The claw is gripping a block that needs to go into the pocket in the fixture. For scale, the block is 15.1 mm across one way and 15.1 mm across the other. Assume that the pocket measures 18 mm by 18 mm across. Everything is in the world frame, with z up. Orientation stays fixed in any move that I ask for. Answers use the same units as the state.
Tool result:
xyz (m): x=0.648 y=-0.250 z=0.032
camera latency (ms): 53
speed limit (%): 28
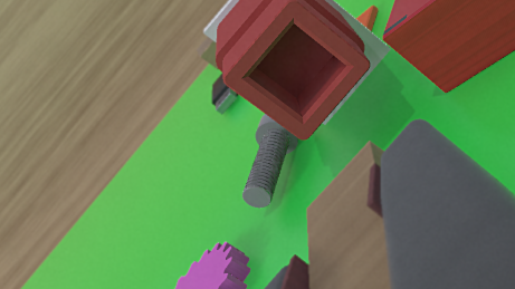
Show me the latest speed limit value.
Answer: 28%
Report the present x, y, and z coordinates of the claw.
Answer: x=0.648 y=-0.250 z=0.032
